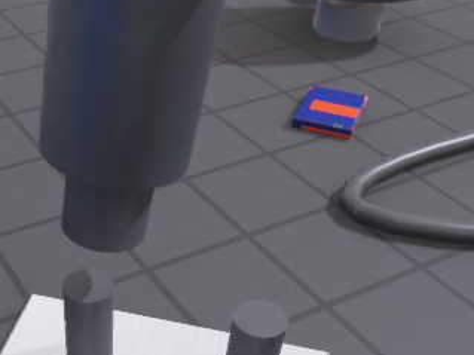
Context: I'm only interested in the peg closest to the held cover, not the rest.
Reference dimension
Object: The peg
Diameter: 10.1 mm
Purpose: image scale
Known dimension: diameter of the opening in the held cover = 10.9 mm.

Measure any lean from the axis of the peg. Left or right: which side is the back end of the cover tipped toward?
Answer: Right

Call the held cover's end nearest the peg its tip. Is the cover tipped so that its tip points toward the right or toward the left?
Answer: Its tip points toward the left.

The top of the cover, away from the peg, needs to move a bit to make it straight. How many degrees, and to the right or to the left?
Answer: 7° to the left

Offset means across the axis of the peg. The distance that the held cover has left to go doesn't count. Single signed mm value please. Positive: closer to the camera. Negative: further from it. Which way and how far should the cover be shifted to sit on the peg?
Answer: 3

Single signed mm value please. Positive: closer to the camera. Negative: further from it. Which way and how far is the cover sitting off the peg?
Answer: -3

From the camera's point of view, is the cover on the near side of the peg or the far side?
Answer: The far side.

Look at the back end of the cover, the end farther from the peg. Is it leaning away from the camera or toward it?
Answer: Away

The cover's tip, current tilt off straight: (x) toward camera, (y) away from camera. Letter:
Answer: x

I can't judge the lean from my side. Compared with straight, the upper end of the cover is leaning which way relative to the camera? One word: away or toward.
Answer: away

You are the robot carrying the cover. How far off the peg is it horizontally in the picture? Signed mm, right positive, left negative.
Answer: +3 mm

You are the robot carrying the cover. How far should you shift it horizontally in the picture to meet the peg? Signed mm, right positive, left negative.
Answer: -3 mm

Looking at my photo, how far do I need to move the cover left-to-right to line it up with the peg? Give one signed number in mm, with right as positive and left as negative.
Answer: -3 mm
